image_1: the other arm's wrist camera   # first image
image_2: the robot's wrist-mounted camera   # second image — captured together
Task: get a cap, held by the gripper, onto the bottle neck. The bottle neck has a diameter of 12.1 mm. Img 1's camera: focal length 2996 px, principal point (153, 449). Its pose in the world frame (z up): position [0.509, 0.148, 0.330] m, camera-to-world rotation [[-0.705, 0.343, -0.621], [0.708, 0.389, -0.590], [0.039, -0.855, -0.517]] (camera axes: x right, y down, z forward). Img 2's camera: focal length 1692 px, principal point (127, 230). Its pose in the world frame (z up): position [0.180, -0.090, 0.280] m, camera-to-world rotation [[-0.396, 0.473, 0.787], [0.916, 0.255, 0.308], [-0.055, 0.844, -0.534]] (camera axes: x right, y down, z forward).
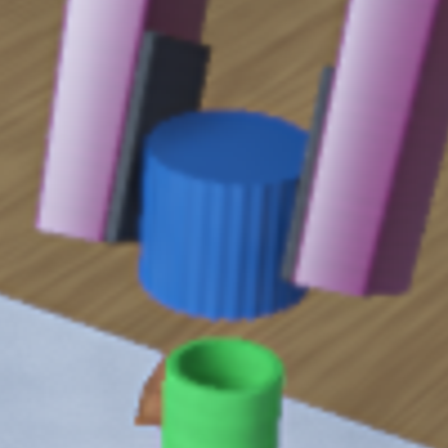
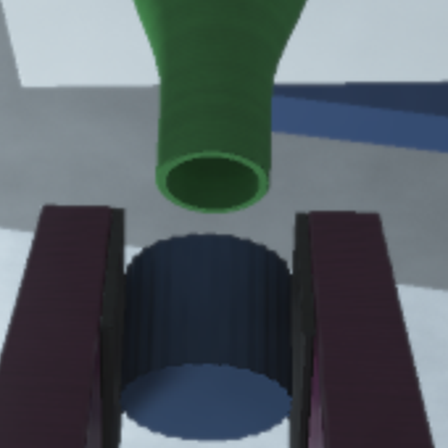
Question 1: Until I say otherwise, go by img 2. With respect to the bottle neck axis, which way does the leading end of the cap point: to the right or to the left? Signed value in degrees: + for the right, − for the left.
-1
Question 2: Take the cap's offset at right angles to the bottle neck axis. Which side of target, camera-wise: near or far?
Far.
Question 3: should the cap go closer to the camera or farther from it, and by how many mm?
closer to the camera, 1.5 mm
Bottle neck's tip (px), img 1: (225, 365)
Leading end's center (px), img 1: (224, 278)
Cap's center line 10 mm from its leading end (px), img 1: (230, 188)
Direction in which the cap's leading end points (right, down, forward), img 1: [-0.05, 0.85, 0.52]
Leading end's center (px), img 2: (208, 277)
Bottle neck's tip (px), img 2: (212, 183)
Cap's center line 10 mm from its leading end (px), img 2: (206, 364)
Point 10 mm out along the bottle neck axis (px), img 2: (210, 265)
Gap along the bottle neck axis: 10.5 mm
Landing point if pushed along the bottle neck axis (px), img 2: (211, 191)
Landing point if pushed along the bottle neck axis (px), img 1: (219, 371)
